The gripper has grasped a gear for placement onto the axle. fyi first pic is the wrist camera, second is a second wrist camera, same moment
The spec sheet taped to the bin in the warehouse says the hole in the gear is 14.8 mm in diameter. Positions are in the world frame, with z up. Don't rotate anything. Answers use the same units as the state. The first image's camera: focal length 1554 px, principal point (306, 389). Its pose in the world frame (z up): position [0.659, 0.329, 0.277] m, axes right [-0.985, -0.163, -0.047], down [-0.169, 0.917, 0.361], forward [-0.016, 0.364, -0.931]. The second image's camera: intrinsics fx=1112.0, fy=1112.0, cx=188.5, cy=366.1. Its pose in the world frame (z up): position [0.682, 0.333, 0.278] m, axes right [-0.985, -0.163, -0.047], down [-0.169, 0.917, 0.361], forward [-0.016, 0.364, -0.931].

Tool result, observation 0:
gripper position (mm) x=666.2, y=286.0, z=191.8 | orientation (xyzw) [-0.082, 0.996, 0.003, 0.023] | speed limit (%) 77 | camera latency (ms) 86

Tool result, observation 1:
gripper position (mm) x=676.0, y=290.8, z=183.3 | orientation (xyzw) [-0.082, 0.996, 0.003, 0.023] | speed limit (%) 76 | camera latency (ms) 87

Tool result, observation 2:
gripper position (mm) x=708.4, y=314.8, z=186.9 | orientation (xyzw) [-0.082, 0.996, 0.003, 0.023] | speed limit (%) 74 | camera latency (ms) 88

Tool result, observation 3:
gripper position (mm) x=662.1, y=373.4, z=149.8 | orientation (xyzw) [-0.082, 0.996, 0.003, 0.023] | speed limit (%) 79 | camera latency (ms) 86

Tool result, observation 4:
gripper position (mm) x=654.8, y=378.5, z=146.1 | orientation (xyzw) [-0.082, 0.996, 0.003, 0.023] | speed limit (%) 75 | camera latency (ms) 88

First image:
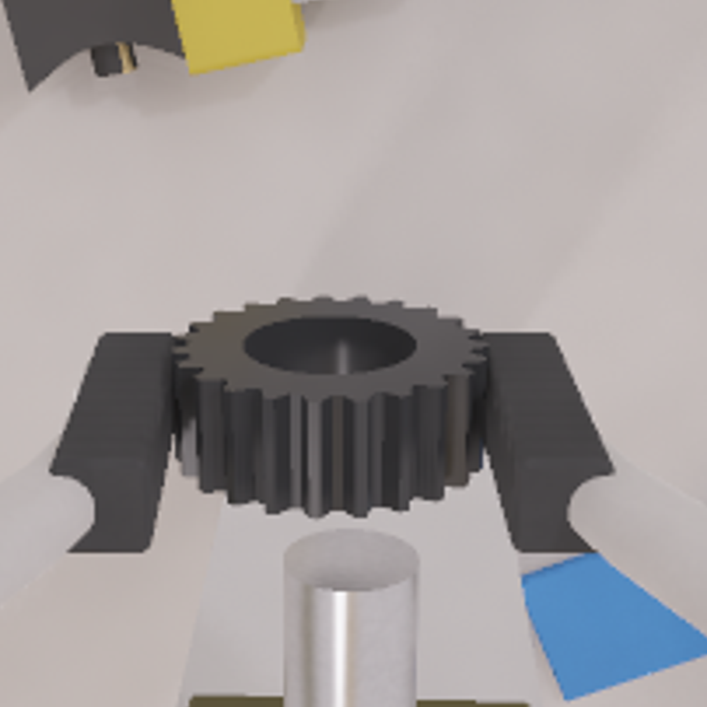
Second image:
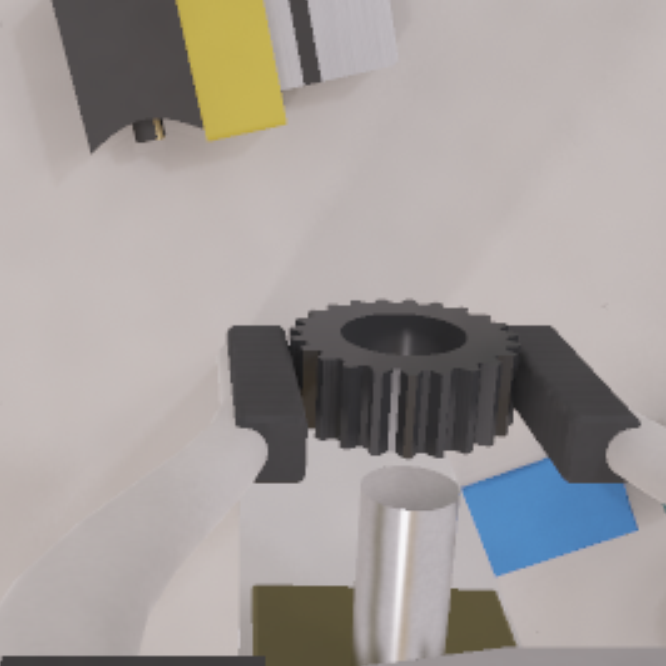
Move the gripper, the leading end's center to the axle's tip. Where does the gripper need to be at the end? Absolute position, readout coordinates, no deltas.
x=651.3, y=387.9, z=147.2
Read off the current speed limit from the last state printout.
75%
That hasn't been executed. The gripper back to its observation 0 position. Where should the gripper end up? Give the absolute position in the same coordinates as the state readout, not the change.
x=666.2, y=286.0, z=191.8
